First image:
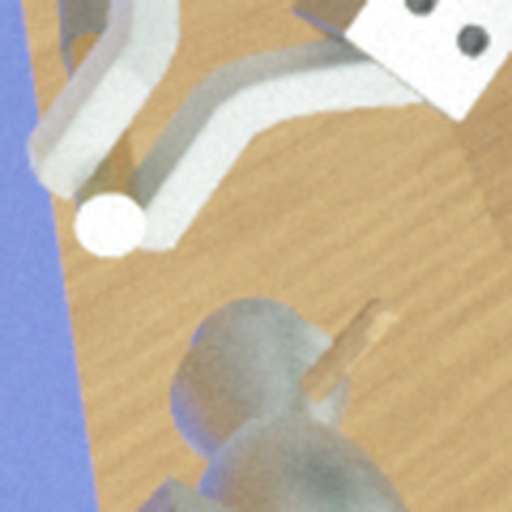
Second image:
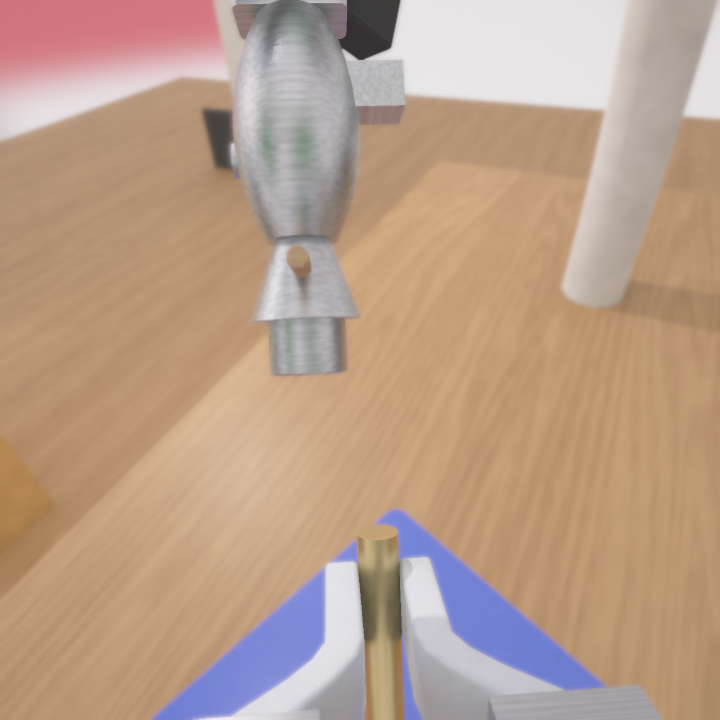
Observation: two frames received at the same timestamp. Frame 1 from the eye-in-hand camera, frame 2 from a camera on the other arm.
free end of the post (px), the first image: [110, 225]
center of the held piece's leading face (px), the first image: [250, 350]
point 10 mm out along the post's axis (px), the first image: [114, 266]
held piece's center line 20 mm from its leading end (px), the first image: [279, 467]
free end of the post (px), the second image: [377, 531]
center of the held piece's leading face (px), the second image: [309, 373]
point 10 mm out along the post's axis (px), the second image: [374, 473]
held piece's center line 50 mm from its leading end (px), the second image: [292, 36]
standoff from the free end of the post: 27.8 mm
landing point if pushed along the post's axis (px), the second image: [317, 552]
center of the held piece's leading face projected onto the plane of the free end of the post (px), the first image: [220, 227]
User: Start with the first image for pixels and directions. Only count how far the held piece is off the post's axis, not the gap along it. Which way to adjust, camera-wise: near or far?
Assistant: Near.
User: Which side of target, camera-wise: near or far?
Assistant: Far.
